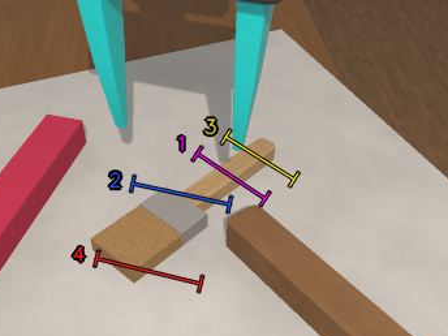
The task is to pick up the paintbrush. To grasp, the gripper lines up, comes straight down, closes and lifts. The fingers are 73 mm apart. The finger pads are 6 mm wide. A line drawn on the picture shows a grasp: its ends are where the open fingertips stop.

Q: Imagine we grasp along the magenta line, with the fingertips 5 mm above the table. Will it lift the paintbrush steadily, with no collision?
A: Yes
